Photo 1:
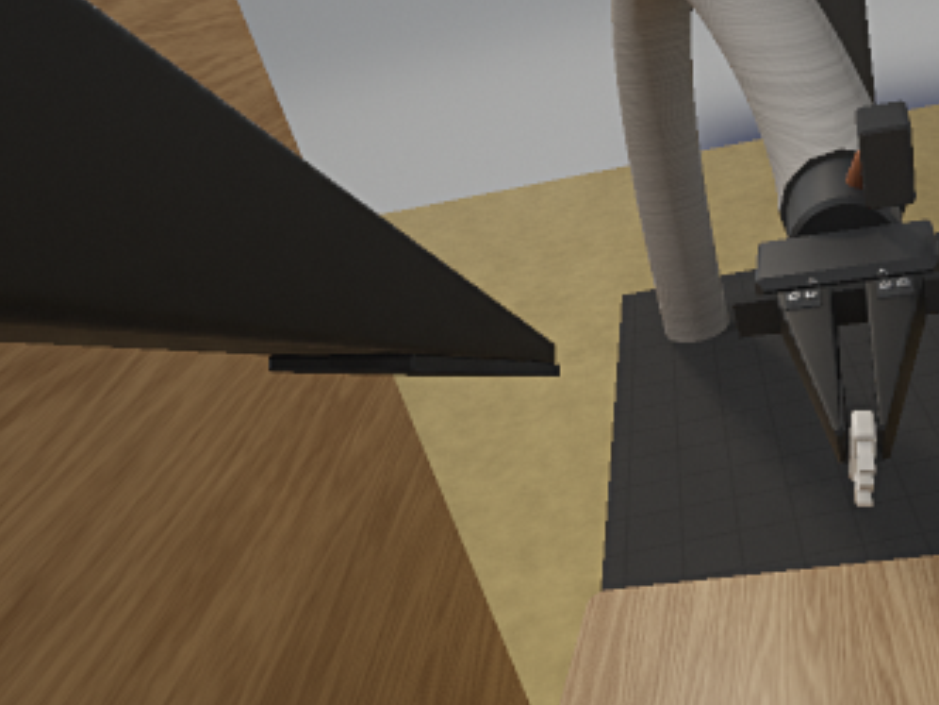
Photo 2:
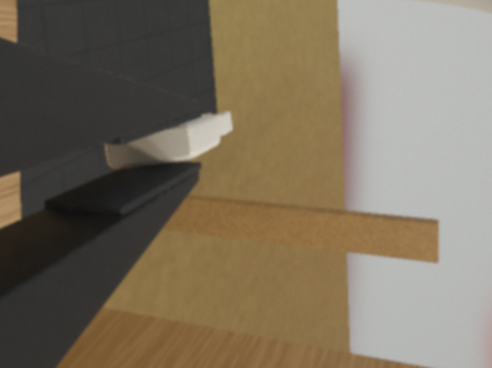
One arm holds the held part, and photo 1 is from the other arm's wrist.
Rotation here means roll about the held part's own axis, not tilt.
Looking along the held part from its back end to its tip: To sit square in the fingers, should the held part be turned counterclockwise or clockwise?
Clockwise
